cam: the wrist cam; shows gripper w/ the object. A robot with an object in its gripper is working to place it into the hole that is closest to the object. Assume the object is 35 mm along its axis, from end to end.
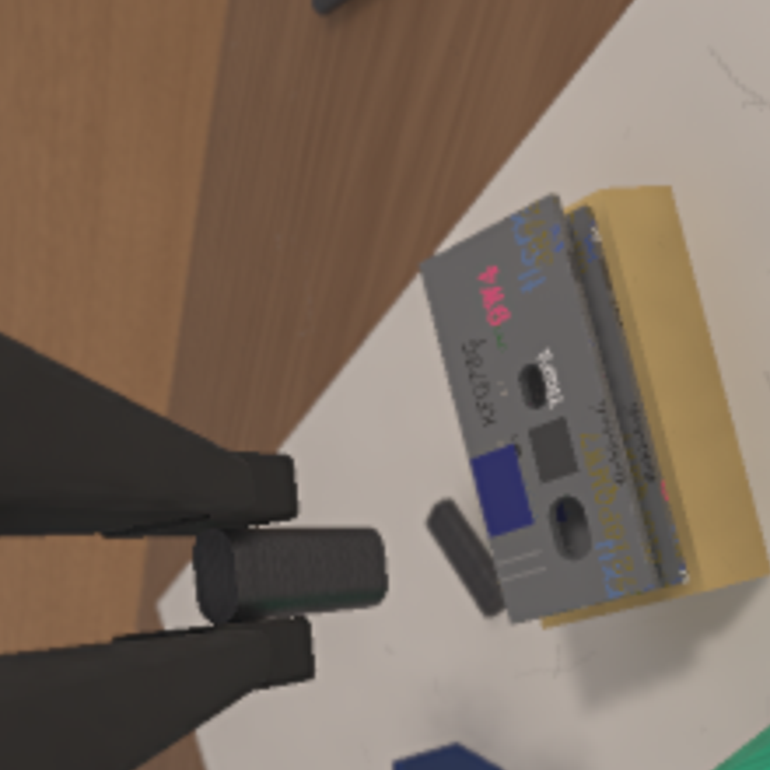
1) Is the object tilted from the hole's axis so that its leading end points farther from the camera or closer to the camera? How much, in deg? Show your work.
Leading end at (366, 567)
30 mm back along its center line: (241, 574)
If it were straight, that would be at (238, 585)
The difference has a component of 3.6 px closer to the camera
At about 5.35 px/mm, that's 3.6 / 5.35 = 0.7 mm
Its rear end leans asin(0.7 / 30) = 1° that way, so its leading end points farther from the camera
=> 1° farther
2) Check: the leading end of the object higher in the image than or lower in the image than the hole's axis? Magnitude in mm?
1.9 mm lower
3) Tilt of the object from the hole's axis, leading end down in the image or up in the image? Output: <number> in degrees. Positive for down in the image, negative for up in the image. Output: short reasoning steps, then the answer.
Leading end at (366, 567)
30 mm back along its center line: (241, 574)
If it were straight, that would be at (238, 585)
The difference has a component of 10.1 px up in the image
At about 7.29 px/mm, that's 10.1 / 7.29 = 1.4 mm
Its rear end leans asin(1.4 / 30) = 3° that way, so its leading end points down in the image
=> 3
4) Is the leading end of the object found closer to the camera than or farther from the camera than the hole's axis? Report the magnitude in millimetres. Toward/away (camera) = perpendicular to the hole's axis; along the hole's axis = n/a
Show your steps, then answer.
Leading end at (366, 567), hole at (569, 528)
Gap along the axis ≈ 64.3 mm
Pushed straight in, it lands at (555, 540)
Its miss has a component of 16.0 px farther from the camera
Scale that way ≈ 4.67 px/mm
Offset = 16.0 / 4.67 = 3.4 mm
=> 3.4 mm farther
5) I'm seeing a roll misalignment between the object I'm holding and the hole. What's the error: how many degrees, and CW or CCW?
8° CW
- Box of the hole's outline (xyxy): [548, 495, 591, 561]
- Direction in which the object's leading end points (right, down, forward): [0.65, -0.09, 0.76]
